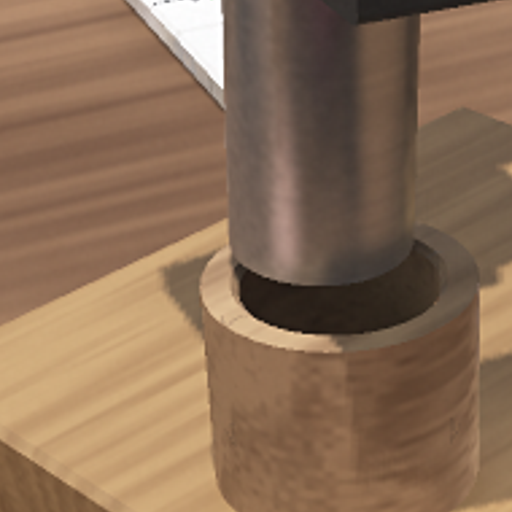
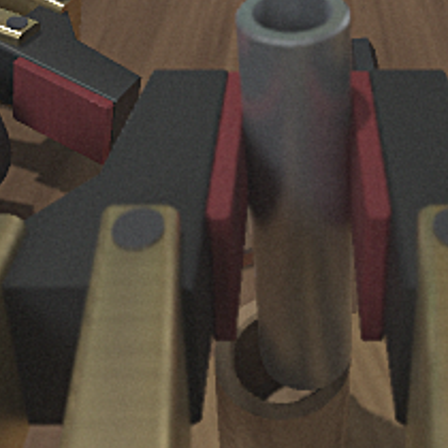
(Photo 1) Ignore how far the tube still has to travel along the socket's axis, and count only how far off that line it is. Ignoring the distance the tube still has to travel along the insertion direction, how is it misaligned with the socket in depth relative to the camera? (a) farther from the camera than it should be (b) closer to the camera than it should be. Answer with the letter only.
a
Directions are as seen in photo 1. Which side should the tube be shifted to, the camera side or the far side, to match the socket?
The camera side, 3.0 mm.
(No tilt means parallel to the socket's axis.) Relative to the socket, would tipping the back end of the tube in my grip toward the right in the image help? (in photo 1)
No
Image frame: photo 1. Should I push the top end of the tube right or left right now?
Left
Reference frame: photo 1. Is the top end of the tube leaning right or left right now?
Right
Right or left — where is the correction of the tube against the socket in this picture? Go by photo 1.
Right
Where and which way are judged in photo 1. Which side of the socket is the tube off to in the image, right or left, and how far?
Left, 1.1 mm
